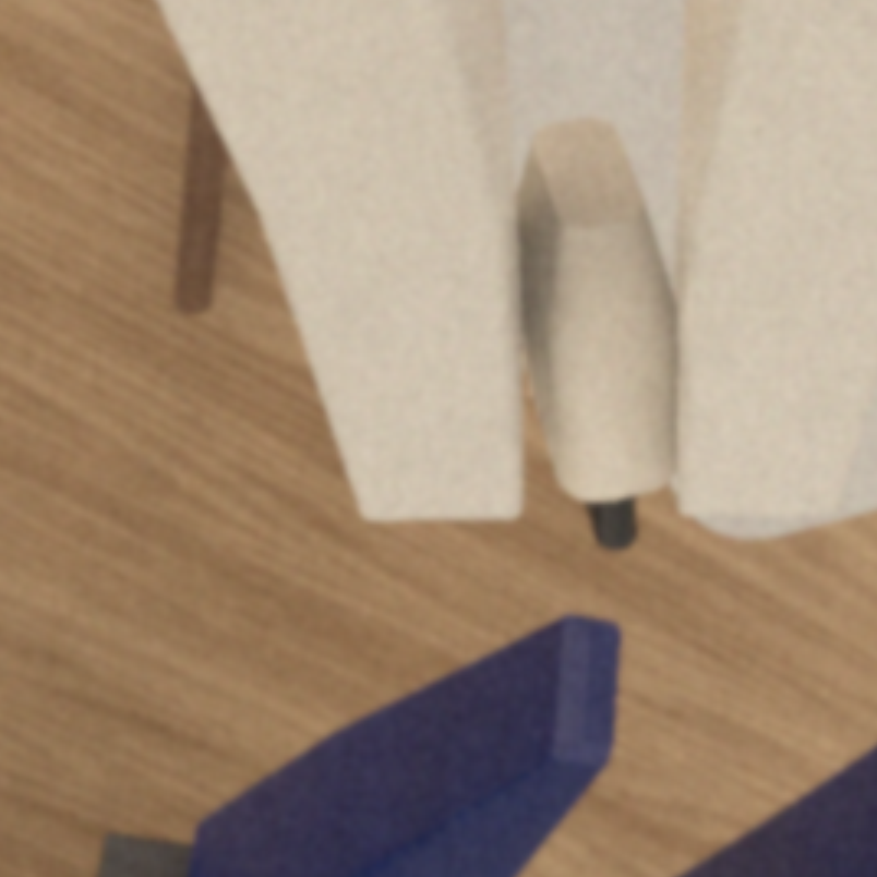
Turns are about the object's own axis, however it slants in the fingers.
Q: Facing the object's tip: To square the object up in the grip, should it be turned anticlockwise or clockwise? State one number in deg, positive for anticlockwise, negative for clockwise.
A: +13
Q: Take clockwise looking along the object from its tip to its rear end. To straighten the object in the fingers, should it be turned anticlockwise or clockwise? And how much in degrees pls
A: anticlockwise, 13 degrees
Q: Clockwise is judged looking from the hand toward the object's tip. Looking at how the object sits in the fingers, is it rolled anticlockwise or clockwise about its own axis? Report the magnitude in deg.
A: anticlockwise, 13 degrees
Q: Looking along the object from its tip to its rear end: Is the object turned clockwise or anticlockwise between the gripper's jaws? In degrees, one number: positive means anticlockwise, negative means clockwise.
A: -13
